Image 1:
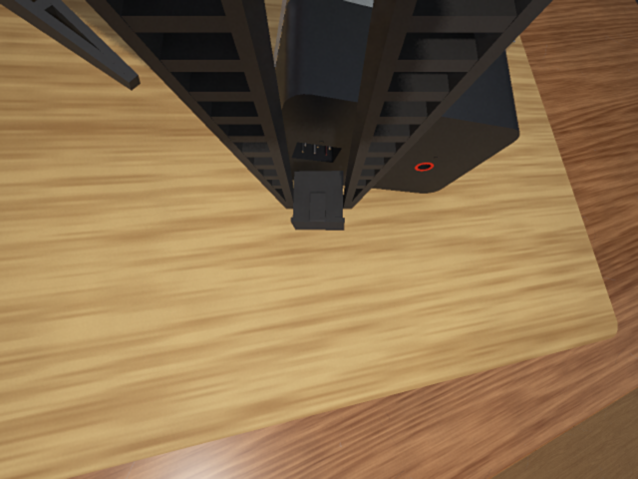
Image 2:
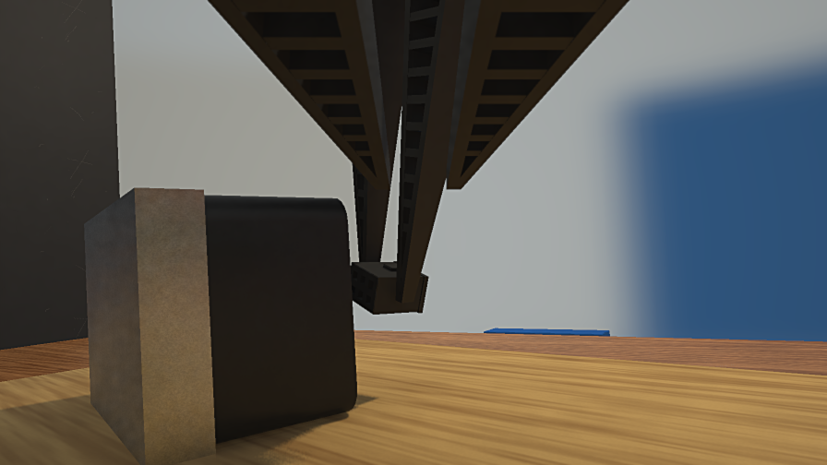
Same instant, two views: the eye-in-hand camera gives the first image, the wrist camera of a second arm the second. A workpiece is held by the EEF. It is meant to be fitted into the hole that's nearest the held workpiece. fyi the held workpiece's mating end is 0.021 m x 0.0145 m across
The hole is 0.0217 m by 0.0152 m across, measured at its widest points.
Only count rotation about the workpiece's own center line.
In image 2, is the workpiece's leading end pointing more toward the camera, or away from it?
toward

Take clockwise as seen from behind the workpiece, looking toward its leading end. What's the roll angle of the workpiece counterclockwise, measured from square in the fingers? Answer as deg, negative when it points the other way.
4

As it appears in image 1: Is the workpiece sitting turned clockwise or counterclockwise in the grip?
counterclockwise
